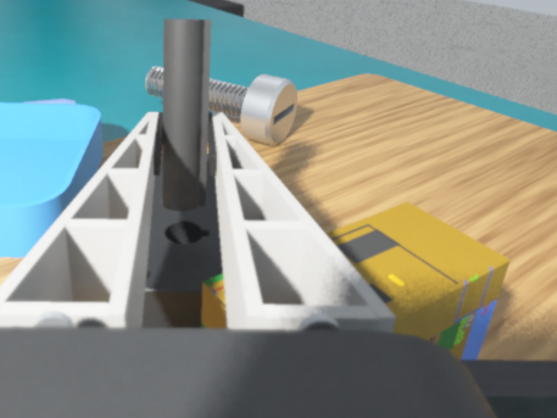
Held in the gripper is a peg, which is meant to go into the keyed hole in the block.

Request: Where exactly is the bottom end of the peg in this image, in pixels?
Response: (180, 204)

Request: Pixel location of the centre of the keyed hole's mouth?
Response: (184, 231)

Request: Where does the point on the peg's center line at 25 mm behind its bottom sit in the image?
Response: (181, 128)

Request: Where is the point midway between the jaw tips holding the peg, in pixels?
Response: (185, 121)

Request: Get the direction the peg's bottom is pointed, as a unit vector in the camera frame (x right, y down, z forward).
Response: [-0.02, 0.97, 0.23]

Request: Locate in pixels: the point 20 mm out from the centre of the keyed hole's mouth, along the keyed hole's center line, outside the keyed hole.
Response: (184, 179)

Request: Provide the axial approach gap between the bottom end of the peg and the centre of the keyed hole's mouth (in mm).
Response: 10

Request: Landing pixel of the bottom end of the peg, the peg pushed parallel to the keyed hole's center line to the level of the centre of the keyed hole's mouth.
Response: (180, 230)

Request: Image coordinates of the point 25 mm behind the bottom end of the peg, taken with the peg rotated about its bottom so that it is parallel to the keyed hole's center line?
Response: (180, 134)

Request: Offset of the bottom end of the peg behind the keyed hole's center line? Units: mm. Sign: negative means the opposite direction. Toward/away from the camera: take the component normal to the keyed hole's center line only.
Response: 1

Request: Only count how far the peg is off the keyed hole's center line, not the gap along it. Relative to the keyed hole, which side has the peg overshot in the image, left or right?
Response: Left

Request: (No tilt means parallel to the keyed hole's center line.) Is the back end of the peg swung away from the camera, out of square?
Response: Yes

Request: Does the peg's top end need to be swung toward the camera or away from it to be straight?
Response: The top end needs to be swung toward the camera.

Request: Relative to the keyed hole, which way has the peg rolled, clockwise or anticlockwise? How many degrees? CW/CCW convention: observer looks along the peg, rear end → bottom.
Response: 2° anticlockwise

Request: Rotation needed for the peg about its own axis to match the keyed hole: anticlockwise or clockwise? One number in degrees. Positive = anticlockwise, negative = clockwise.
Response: -2
